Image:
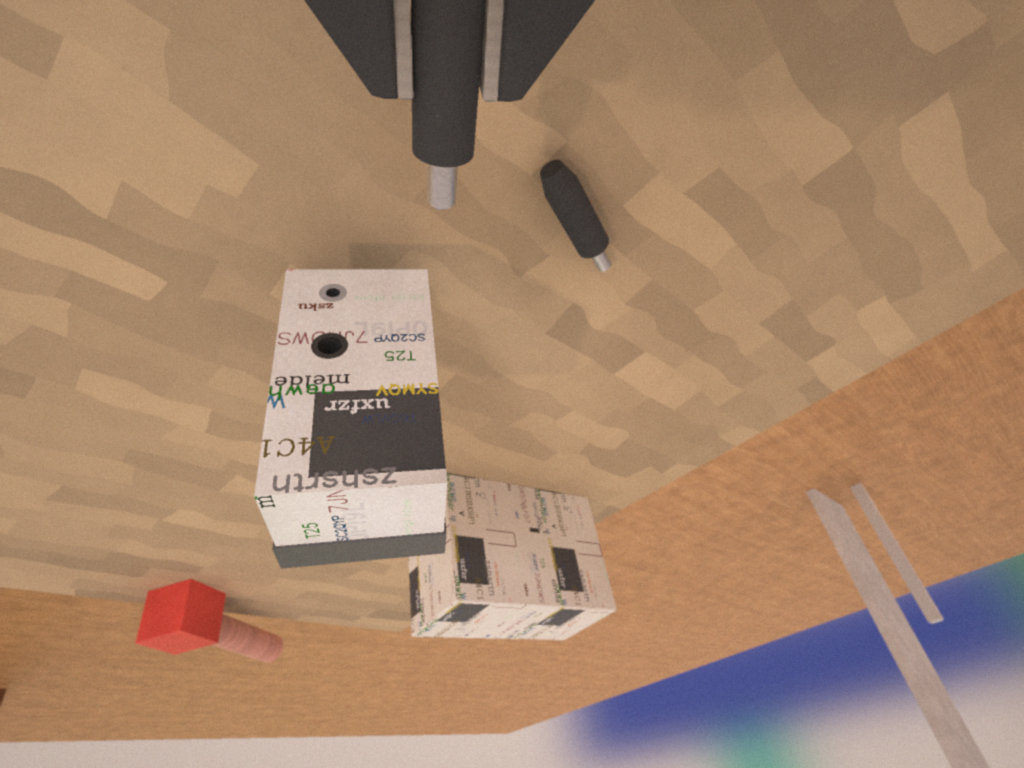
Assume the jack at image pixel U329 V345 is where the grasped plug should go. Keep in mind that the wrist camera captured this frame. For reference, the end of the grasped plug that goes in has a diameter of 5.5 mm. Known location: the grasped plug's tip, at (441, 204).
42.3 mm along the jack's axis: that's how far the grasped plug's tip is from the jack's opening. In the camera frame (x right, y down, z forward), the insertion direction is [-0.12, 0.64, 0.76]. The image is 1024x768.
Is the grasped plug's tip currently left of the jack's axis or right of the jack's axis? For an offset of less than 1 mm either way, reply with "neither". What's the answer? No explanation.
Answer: right
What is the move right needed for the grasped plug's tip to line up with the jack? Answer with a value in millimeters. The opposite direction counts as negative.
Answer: -25
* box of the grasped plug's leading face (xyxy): [431, 198, 451, 210]
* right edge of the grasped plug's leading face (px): (451, 204)
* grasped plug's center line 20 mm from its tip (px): (445, 100)
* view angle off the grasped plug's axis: 57.0 degrees
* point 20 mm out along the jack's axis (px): (319, 282)
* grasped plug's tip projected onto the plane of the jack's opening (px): (436, 352)
